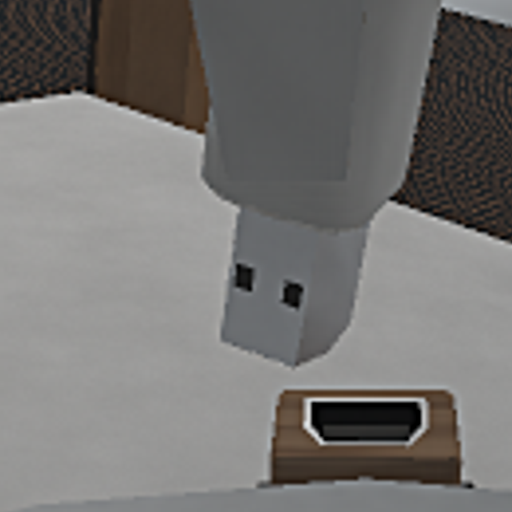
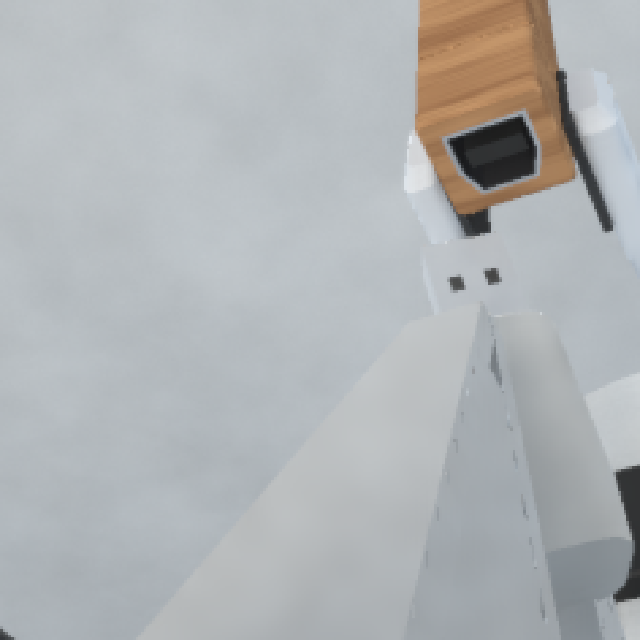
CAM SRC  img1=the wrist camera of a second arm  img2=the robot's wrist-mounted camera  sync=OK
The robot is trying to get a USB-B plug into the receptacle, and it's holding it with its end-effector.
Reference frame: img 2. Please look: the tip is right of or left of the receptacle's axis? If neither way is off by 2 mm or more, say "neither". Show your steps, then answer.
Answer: Tip at [460, 261], receptacle at [497, 154]
Gap along the axis ≈ 9.0 mm
Pushed straight in, it lands at [459, 206]
Its miss has a component of 40.0 px left
Scale that way ≈ 9.46 px/mm
Offset = 40.0 / 9.46 = 4.2 mm
So: Left
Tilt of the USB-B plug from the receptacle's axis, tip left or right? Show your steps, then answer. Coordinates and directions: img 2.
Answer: Tip at [460, 261]
30 mm back along its center line: [549, 526]
If it were straight, that would be at [466, 510]
The difference has a component of 82.7 px right
At about 12.37 px/mm, that's 82.7 / 12.37 = 6.7 mm
Its tail end leans asin(6.7 / 30) = 13° that way, so its tip points left
So: Left
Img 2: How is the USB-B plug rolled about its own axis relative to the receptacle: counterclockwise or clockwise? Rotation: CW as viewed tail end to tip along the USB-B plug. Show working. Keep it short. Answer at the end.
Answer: Across its tip, its midline runs from [422, 269] to [498, 254]
Matched to the receptacle, that would run from [424, 277] to [496, 245]
So it's rolled about 20° clockwise
So: Clockwise
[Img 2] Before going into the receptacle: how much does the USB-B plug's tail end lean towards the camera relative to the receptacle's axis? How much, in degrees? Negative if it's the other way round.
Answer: -8
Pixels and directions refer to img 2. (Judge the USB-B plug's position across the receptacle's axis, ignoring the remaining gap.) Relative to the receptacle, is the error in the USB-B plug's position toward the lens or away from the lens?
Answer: Away from the lens
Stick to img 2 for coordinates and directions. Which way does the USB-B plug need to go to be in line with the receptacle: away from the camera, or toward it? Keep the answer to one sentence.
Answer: It needs to go toward the camera.
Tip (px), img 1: [278, 332]
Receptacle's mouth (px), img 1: [366, 422]
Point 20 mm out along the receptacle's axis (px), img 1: [366, 161]
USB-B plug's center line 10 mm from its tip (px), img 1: [299, 207]
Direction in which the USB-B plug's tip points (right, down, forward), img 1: [-0.17, 0.84, 0.52]
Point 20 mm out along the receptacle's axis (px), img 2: [506, 285]
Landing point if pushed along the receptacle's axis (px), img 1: [279, 450]
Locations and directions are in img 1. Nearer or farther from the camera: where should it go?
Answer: farther
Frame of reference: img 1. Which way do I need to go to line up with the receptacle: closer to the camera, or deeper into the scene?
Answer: Deeper into the scene.
